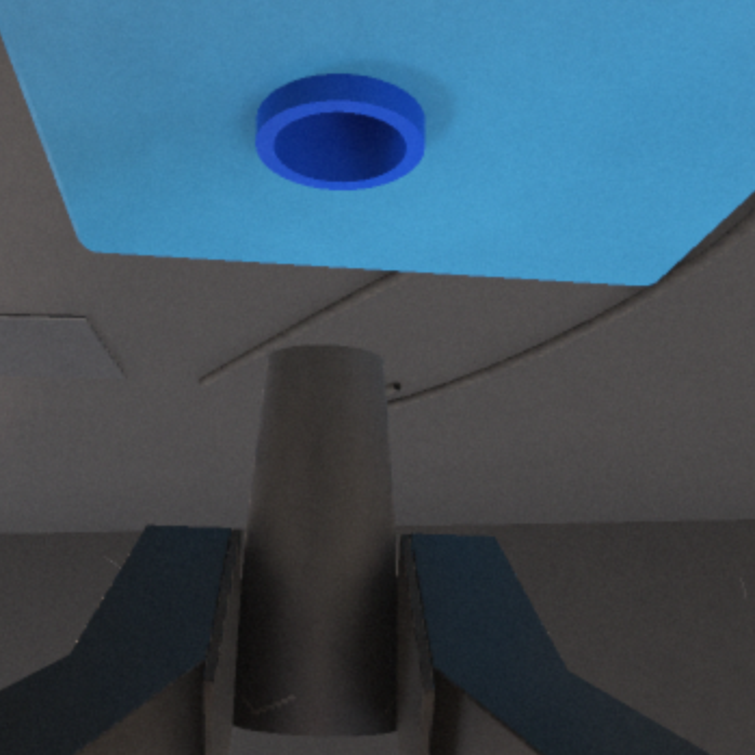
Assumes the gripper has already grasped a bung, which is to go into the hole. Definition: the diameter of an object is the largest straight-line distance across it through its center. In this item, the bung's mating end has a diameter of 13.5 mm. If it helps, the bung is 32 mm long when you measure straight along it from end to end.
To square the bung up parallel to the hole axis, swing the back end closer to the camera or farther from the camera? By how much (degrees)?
3° closer
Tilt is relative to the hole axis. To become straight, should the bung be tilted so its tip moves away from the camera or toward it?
It should be tilted so its tip moves away from the camera.
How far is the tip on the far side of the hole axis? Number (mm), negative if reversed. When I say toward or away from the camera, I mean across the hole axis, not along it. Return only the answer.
-5.6
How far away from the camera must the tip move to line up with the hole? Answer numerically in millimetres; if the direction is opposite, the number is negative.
5.6
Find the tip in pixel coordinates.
(325, 360)
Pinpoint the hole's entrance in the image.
(339, 149)
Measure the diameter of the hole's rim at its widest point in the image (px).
133
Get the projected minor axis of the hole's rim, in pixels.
70
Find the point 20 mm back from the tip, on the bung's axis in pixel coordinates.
(319, 579)
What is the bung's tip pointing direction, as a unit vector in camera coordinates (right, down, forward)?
[0.03, -0.98, 0.21]
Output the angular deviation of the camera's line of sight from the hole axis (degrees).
59
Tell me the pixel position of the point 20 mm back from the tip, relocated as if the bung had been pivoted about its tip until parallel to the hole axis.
(318, 578)
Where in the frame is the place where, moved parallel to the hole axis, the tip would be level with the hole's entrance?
(333, 119)
